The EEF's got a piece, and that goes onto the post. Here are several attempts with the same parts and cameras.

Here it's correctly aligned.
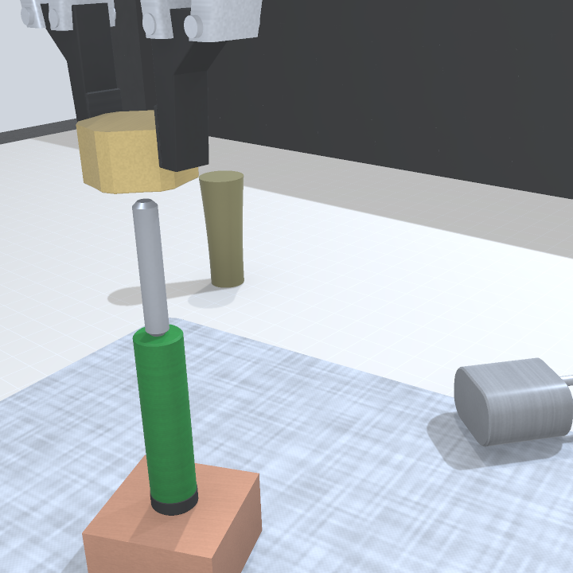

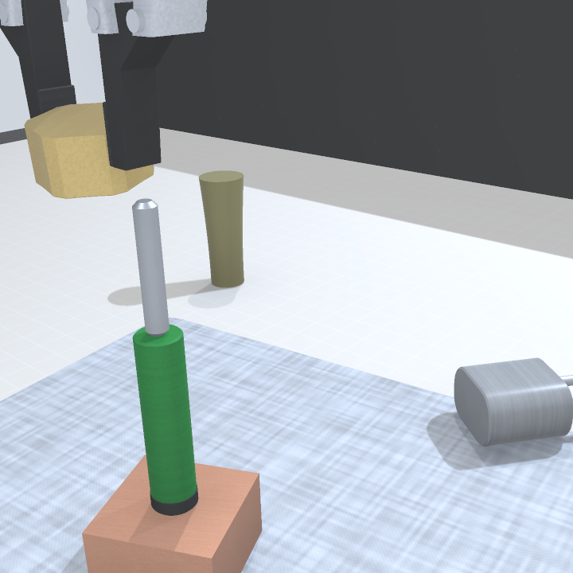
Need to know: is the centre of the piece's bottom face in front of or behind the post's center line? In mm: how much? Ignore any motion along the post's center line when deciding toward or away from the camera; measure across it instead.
in front, 1 mm

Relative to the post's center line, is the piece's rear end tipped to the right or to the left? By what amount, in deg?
left, 2°

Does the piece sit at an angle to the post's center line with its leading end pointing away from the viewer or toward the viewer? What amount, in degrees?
away, 7°

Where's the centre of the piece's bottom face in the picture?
(96, 176)

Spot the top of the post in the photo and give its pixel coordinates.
(144, 200)

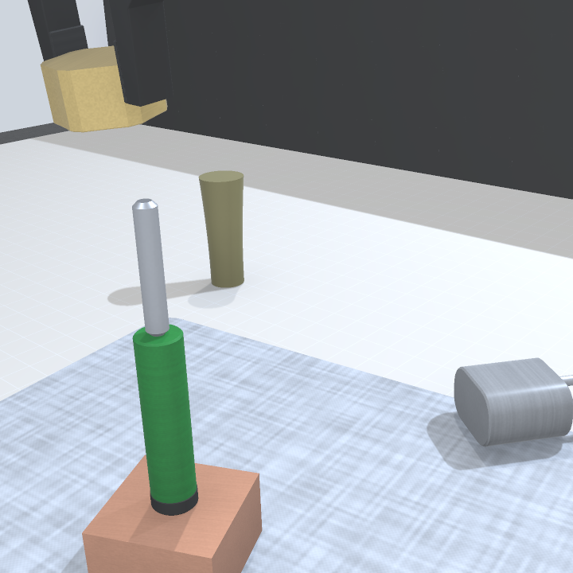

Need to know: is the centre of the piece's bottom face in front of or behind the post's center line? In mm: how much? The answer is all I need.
behind, 10 mm

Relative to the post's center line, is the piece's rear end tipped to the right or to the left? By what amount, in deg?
left, 5°

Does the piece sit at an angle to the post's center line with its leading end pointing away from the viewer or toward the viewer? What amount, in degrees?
away, 4°

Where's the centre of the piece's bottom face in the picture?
(111, 115)

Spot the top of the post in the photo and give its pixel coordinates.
(144, 200)

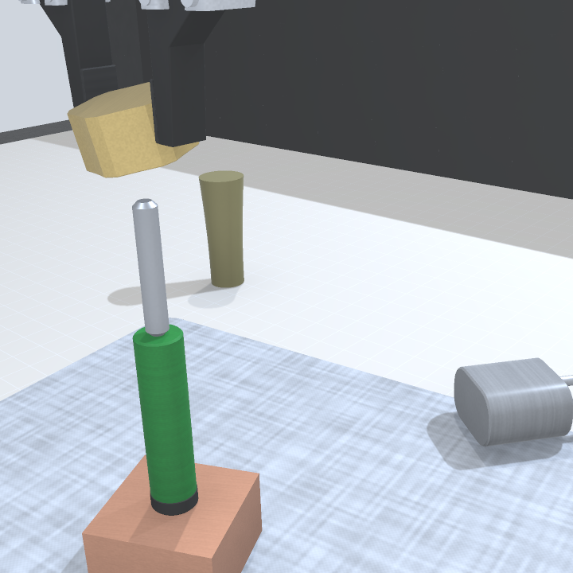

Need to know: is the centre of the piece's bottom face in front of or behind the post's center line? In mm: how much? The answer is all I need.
in front, 1 mm

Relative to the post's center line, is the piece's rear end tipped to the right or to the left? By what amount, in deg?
left, 11°

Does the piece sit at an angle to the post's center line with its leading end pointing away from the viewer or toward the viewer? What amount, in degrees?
away, 2°

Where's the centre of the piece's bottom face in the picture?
(143, 156)

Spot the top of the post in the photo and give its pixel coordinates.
(144, 200)
